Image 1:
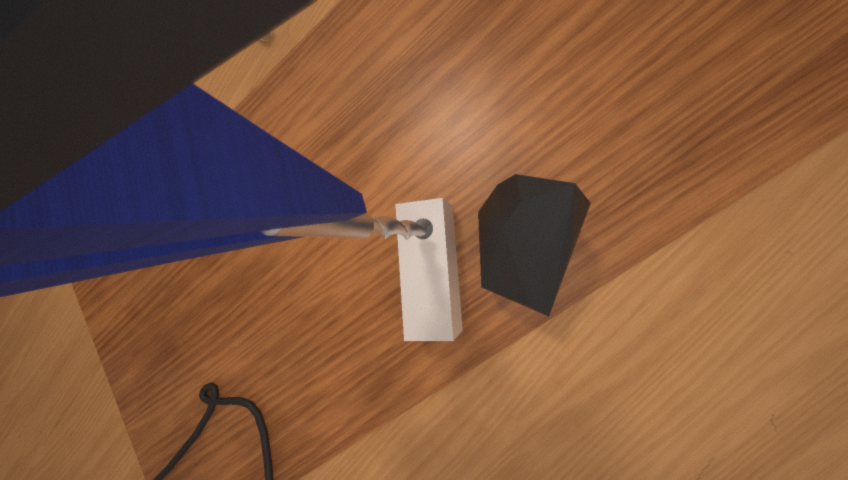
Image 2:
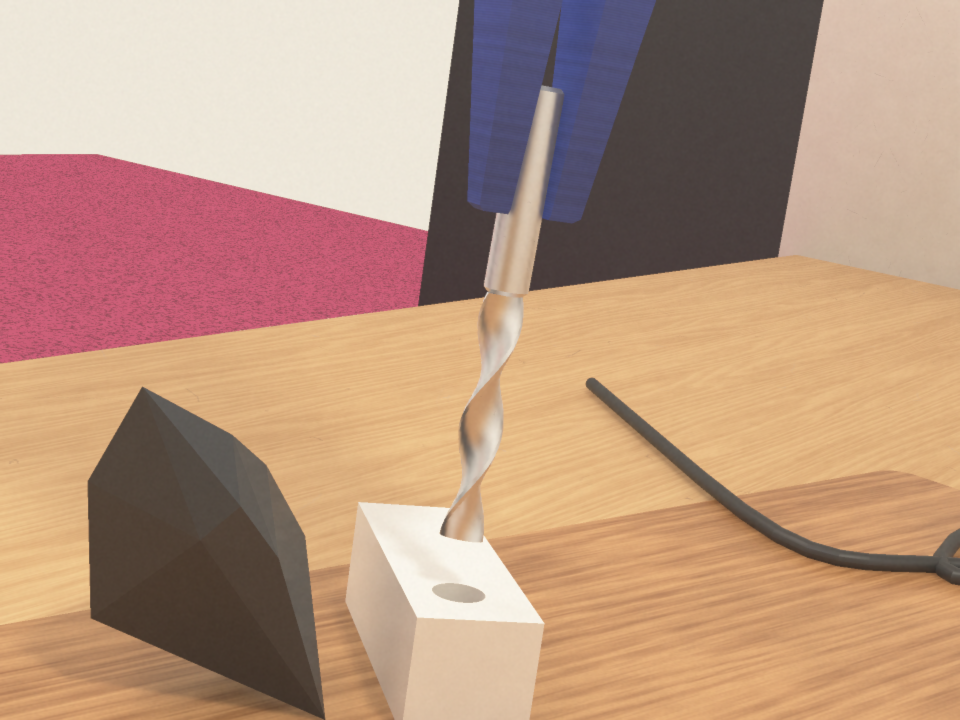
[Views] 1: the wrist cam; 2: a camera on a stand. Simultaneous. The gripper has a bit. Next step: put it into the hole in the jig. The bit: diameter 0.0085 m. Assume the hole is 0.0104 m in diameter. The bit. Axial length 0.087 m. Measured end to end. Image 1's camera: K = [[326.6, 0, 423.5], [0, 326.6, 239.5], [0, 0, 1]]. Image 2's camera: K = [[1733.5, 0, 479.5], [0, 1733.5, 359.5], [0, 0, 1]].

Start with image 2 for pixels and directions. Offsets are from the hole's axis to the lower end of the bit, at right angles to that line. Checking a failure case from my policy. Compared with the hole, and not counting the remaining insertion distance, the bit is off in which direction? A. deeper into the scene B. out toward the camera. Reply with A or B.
A

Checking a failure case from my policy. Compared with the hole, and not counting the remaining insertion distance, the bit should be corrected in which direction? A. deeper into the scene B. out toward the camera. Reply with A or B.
B

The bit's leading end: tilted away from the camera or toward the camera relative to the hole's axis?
Toward

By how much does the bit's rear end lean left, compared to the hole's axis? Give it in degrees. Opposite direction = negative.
-2

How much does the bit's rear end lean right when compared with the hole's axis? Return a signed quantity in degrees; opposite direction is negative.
+2
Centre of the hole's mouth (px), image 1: (422, 228)
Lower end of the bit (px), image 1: (417, 231)
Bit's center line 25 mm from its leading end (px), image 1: (394, 228)
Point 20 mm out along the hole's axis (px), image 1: (408, 224)
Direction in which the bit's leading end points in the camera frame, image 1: [0.34, 0.01, 0.94]
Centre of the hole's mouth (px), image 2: (458, 592)
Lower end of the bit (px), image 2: (461, 537)
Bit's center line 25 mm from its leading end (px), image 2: (483, 412)
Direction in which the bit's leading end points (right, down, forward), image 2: [-0.17, 0.97, 0.16]
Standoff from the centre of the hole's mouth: 10 mm
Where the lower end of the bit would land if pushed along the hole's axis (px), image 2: (453, 588)
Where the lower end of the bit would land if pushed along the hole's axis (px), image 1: (424, 233)

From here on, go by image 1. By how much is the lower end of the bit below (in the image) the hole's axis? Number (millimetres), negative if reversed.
+2

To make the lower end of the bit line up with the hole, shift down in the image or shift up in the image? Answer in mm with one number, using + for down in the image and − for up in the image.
-2
